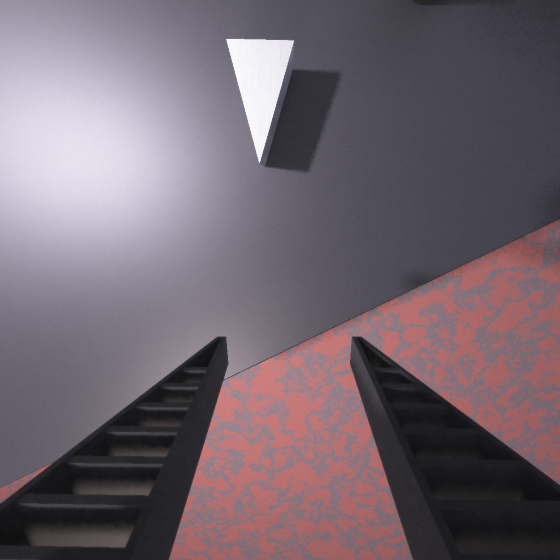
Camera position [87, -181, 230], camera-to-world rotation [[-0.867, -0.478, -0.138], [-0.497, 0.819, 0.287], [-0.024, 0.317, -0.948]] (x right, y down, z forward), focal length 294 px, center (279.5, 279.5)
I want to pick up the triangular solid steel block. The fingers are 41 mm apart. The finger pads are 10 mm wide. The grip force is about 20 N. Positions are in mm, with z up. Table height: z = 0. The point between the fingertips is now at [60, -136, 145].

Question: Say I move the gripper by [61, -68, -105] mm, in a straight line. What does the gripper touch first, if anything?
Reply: Nothing

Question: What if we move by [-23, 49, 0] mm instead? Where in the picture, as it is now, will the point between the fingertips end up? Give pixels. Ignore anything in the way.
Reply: [276, 471]

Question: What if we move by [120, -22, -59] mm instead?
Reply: [79, 119]
